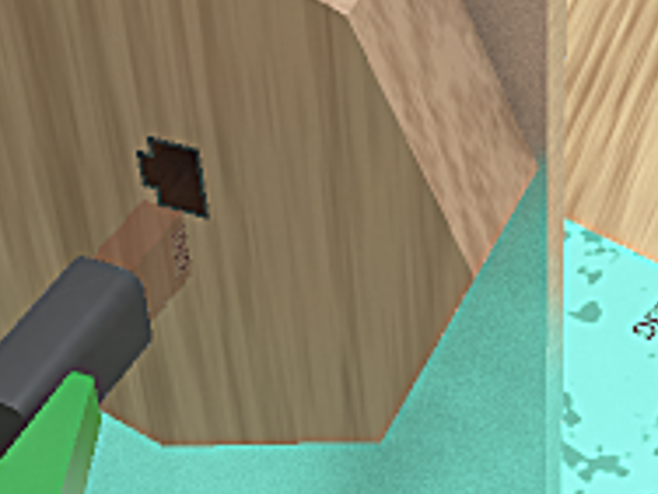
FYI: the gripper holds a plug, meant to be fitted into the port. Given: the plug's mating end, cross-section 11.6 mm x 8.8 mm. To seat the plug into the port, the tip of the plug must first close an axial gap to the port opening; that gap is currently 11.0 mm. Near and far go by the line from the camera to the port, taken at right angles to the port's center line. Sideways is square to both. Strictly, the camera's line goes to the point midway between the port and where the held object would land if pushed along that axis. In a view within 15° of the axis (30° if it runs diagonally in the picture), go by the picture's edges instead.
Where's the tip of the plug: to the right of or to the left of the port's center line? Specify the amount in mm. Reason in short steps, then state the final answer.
Tip at [168, 236], port at [178, 178]
Gap along the axis ≈ 11.0 mm
Pushed straight in, it lands at [202, 189]
Its miss has a component of 25.6 px to the right
Scale that way ≈ 6.91 px/mm
Offset = 25.6 / 6.91 = 3.7 mm
Answer: right, 3.7 mm

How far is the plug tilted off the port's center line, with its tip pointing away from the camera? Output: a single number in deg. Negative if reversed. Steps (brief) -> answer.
Tip at [168, 236]
30 mm back along its center line: [57, 365]
If it were straight, that would be at [69, 376]
The difference has a component of 1.0 px nearer to the camera
At about 4.13 px/mm, that's 1.0 / 4.13 = 0.2 mm
Its rear end leans asin(0.2 / 30) = 0° that way
Answer: 0

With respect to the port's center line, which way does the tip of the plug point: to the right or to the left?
right

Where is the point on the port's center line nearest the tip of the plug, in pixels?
[144, 225]
